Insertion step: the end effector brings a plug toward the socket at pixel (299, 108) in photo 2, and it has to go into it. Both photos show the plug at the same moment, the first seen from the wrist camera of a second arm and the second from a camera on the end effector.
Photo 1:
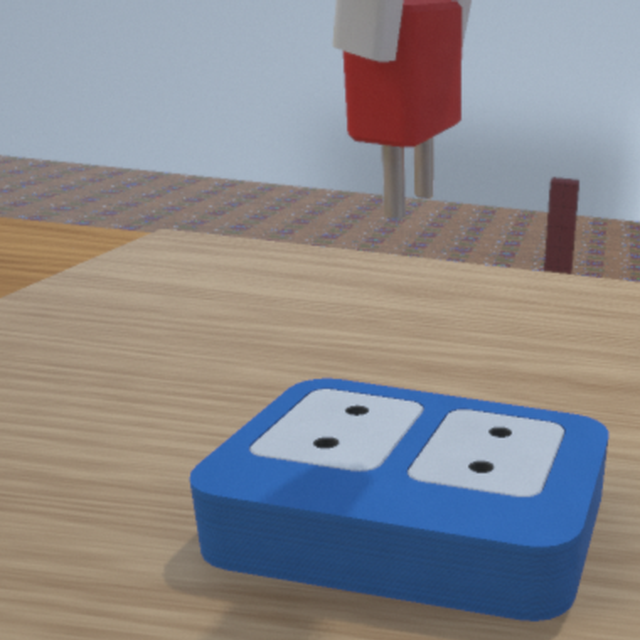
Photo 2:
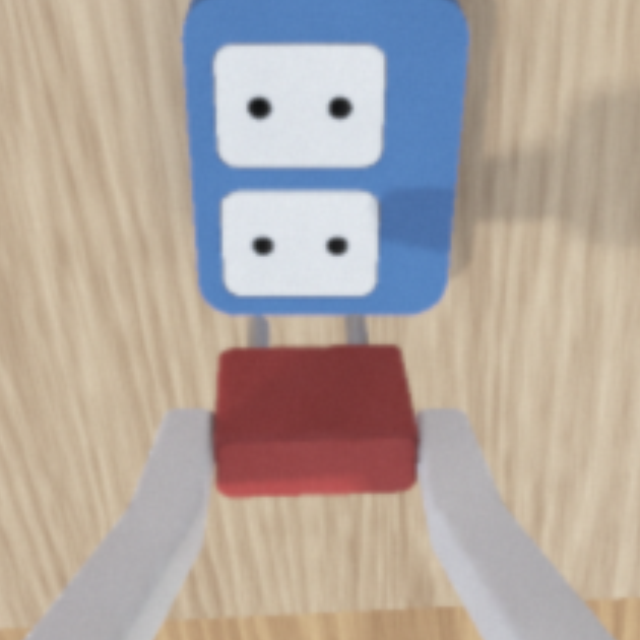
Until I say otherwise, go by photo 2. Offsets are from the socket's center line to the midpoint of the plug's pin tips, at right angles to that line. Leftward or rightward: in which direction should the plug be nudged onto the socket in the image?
Leftward
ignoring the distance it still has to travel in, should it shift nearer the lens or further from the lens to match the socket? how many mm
nearer the lens, 19.8 mm
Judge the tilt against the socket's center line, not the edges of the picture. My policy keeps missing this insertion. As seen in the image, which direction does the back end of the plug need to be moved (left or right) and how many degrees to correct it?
Left, 2 degrees
